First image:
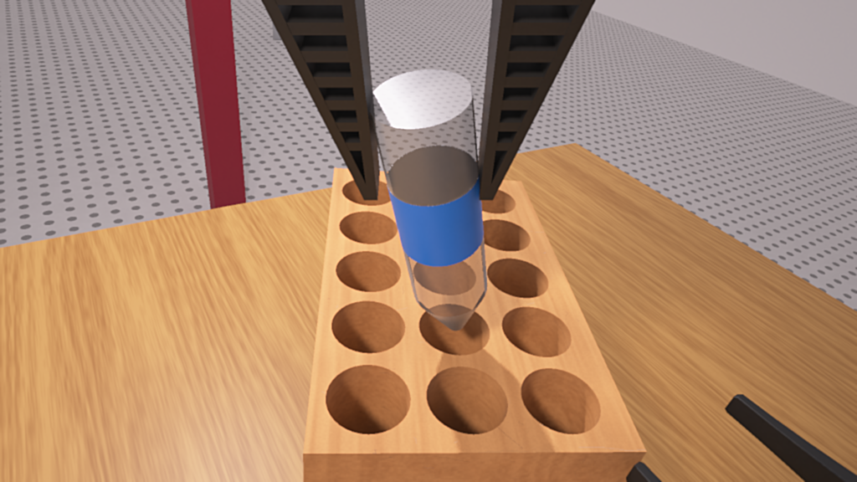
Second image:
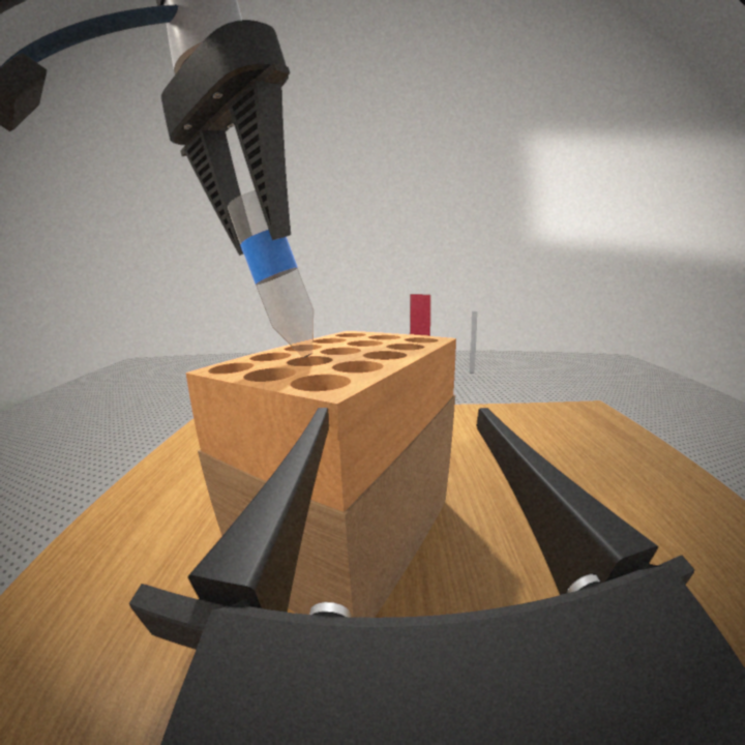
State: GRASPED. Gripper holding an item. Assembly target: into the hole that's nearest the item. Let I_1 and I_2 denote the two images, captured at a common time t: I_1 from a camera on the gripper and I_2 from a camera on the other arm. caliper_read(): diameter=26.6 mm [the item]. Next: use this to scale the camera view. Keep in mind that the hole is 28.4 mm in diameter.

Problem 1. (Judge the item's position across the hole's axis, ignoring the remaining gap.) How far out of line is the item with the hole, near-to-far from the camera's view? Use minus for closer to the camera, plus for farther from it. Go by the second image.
-0.7 mm
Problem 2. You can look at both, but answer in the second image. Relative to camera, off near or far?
Near
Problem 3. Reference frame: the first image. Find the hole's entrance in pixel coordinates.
(454, 328)
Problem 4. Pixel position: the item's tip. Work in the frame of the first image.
(455, 323)
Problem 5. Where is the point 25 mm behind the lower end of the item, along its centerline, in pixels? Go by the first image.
(449, 283)
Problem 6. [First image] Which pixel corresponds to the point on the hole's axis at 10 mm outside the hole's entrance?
(458, 309)
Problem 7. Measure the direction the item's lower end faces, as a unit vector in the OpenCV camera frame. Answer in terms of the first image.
[0.13, 0.68, 0.73]
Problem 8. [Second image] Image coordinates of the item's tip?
(307, 355)
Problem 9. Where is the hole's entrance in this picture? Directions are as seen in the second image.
(309, 360)
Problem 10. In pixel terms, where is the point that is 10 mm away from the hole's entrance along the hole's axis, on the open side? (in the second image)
(308, 344)
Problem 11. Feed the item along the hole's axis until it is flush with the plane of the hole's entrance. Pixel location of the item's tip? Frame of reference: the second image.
(308, 361)
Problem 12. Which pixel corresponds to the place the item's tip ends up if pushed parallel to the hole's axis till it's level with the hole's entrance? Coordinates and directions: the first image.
(454, 330)
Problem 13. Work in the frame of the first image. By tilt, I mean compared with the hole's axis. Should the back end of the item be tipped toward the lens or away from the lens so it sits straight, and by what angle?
Away from the lens, 14.7°
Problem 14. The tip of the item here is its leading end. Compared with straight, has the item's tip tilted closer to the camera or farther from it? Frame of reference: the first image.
Farther from the camera.
